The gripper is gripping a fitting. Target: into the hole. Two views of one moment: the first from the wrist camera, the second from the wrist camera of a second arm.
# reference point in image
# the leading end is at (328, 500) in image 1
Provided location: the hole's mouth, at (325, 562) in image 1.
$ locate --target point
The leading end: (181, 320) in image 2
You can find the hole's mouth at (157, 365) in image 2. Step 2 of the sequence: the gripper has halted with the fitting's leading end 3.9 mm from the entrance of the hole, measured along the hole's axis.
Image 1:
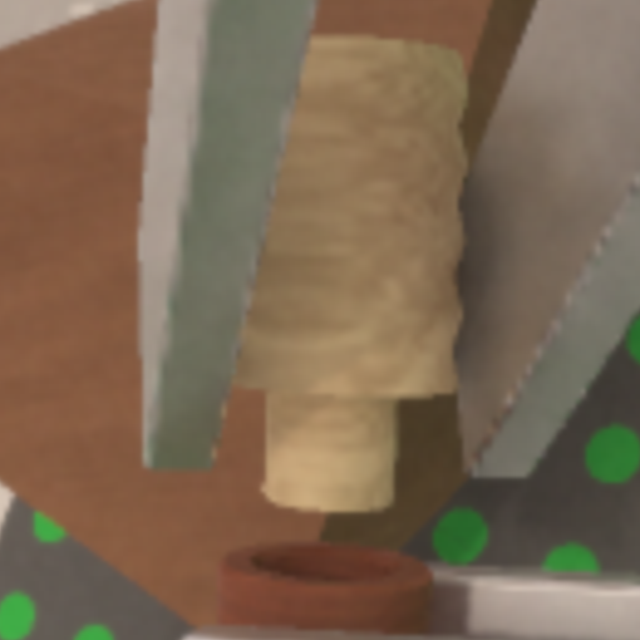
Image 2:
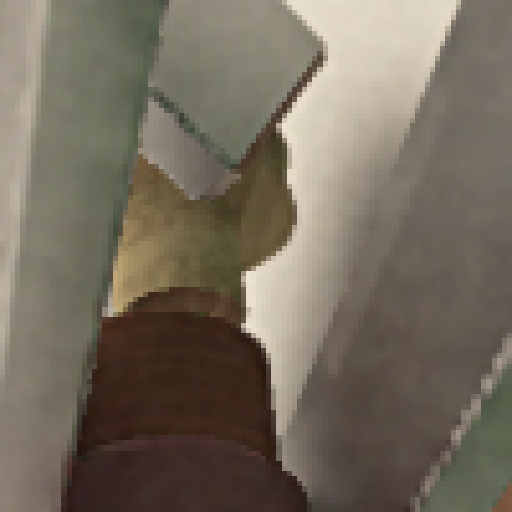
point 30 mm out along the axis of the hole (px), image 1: (338, 108)
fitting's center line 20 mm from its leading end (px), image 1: (337, 202)
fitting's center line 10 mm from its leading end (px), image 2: (170, 199)
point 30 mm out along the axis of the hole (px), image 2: (125, 21)
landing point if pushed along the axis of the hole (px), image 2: (186, 371)
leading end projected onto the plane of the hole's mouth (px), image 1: (326, 556)
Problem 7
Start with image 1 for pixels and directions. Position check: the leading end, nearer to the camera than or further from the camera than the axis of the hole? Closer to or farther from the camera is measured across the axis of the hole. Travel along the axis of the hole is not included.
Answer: further
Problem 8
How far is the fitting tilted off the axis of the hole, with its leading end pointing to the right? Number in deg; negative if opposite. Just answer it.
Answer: 0
